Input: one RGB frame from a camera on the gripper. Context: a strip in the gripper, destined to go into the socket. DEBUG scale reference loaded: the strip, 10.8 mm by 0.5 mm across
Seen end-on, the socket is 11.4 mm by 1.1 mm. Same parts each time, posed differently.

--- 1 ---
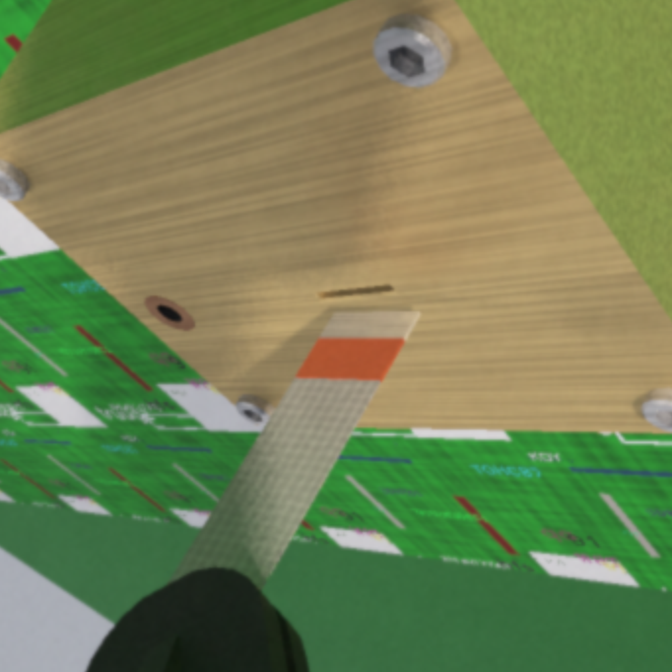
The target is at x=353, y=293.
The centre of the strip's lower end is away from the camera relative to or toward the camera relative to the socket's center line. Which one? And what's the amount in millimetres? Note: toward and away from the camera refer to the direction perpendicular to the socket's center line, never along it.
Toward, 3.3 mm
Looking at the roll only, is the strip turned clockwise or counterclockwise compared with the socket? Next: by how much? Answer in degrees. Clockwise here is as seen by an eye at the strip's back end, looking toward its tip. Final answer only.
Clockwise, 9.0°
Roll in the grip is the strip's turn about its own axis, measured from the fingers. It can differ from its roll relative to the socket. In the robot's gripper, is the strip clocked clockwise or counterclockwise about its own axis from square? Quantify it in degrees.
Clockwise, 9.0°
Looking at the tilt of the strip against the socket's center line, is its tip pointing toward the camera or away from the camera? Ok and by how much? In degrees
Away, 9.1°
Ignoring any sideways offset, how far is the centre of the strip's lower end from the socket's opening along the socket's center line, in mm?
2.7 mm

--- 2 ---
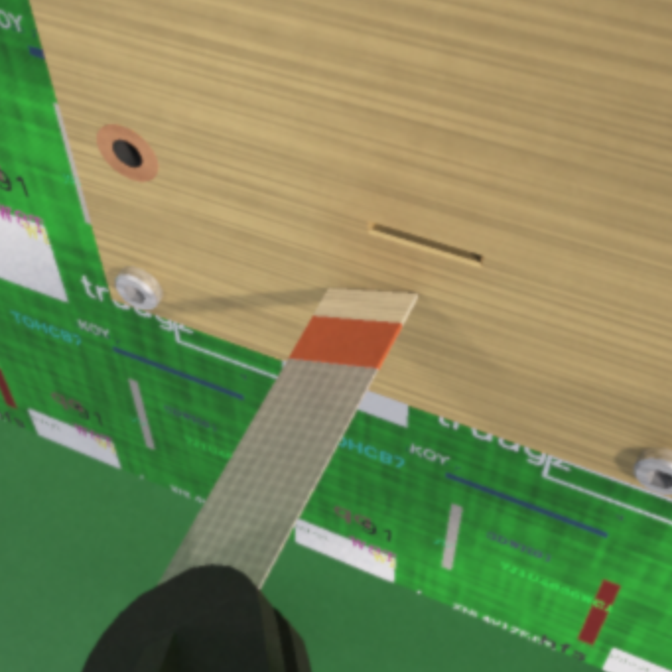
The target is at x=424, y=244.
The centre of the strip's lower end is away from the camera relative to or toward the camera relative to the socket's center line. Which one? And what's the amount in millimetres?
Away, 10.4 mm
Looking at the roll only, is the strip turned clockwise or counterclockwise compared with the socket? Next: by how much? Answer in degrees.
Counterclockwise, 20.4°
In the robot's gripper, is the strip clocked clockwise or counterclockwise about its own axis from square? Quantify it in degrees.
Clockwise, 14.0°
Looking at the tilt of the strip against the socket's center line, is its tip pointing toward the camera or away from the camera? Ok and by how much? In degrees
Toward, 2.1°
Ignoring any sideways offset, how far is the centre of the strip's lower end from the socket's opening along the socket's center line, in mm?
0.2 mm

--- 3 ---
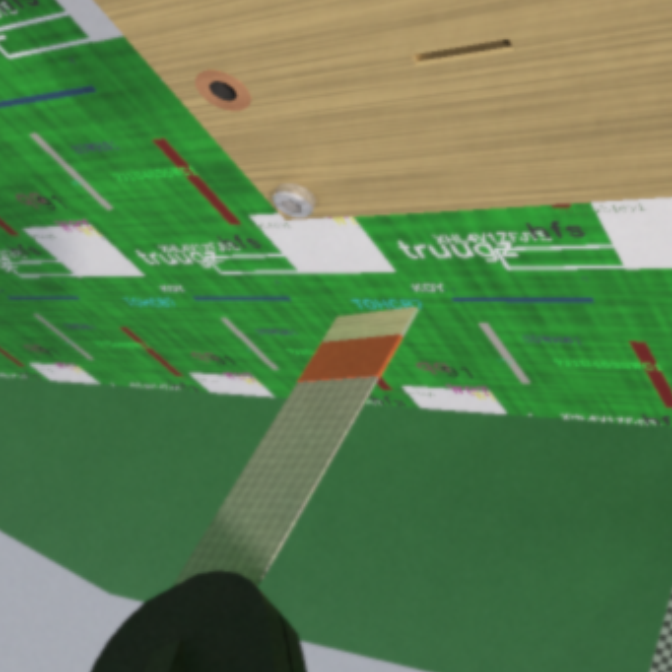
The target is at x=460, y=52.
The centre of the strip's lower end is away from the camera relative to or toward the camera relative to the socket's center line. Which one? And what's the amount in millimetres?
Away, 7.2 mm
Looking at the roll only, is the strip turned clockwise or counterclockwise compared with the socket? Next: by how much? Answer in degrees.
Counterclockwise, 7.4°
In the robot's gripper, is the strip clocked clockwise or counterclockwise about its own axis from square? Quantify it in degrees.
Clockwise, 2.1°
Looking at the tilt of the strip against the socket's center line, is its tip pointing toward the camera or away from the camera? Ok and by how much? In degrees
Away, 12.4°
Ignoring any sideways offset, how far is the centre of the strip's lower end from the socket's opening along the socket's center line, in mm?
28.6 mm

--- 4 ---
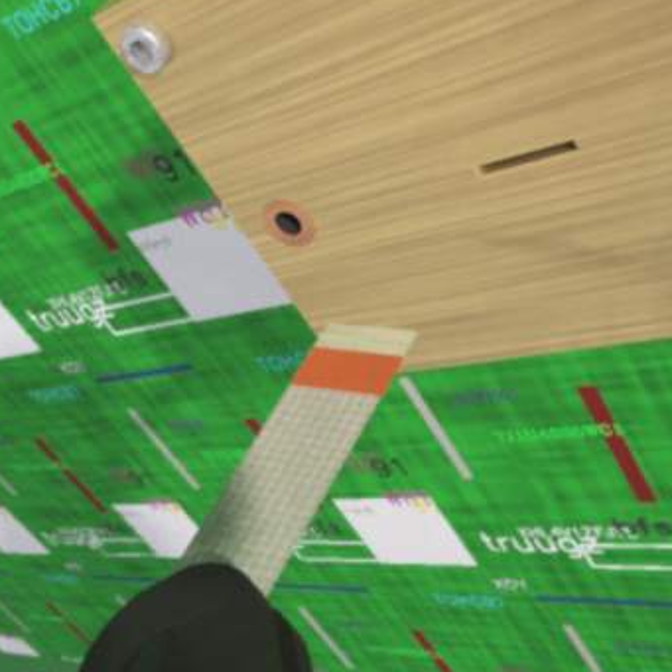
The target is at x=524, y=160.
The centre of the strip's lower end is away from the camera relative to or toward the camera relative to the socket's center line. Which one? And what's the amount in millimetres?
Away, 13.4 mm
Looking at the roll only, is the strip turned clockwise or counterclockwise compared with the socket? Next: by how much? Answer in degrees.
Clockwise, 16.9°
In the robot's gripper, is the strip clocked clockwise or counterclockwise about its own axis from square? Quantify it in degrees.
Clockwise, 17.6°
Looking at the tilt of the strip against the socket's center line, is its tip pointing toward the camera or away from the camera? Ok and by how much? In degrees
Away, 2.0°
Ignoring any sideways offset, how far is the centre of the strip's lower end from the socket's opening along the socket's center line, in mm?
18.7 mm

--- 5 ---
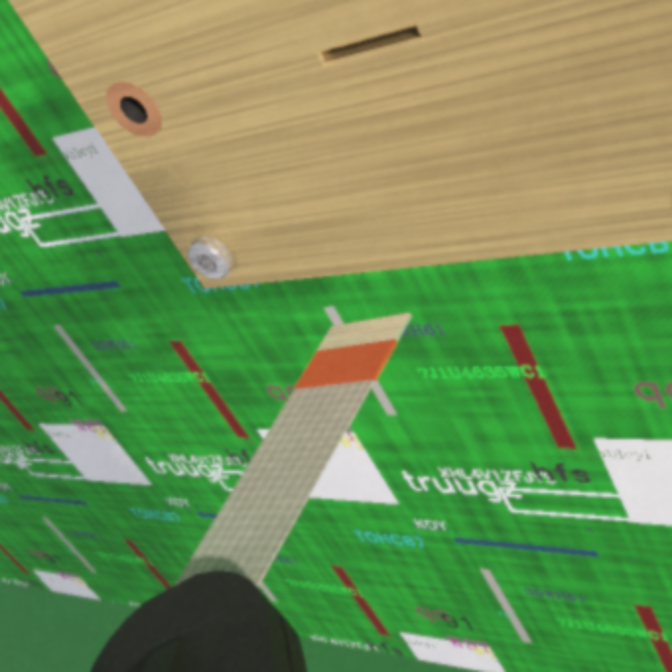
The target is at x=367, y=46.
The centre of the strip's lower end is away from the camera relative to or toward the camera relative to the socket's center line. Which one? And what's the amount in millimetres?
Away, 20.4 mm
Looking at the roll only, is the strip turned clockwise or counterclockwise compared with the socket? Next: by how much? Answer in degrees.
Counterclockwise, 4.3°
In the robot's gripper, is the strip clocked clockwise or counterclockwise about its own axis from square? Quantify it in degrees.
Clockwise, 0.9°
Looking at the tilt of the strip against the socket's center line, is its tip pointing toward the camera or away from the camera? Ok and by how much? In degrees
Away, 2.5°
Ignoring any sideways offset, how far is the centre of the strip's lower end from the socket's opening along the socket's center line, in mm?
11.8 mm

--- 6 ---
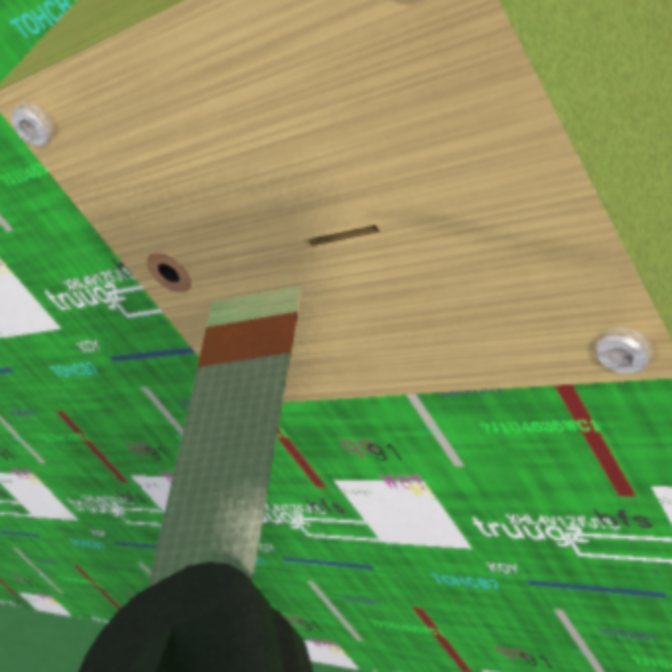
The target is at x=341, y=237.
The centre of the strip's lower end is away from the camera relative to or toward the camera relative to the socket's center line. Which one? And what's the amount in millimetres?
Toward, 5.2 mm
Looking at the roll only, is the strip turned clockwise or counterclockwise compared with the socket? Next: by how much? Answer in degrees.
Clockwise, 16.1°
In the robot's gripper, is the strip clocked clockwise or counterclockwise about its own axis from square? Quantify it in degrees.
Clockwise, 14.7°
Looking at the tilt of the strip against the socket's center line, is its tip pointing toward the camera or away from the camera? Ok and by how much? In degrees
Away, 13.2°
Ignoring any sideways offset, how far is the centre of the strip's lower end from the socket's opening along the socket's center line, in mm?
17.4 mm

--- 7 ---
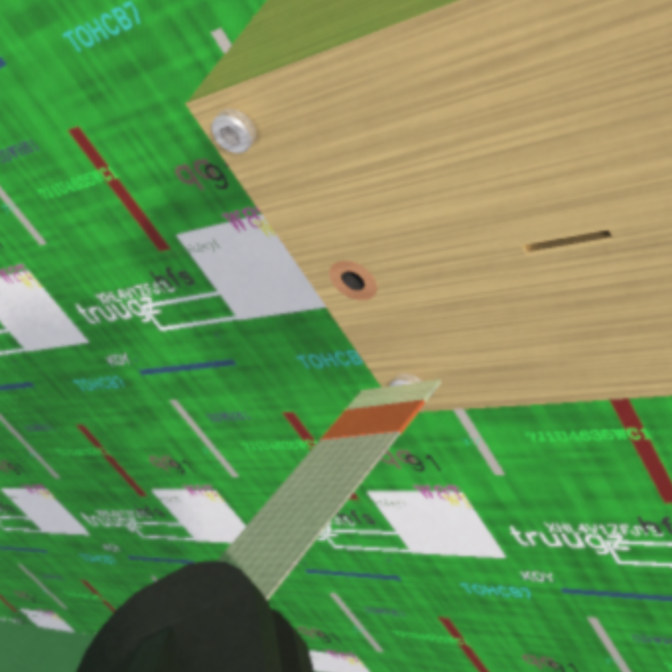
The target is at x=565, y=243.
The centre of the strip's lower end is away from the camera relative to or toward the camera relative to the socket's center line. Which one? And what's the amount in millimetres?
Away, 1.1 mm
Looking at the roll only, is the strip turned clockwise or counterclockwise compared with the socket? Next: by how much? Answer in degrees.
Counterclockwise, 0.8°
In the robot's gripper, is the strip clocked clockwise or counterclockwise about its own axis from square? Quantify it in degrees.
Clockwise, 0.4°
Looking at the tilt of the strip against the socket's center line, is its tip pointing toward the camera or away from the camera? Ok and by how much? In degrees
Away, 11.3°
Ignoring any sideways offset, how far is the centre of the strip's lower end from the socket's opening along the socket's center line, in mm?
29.4 mm
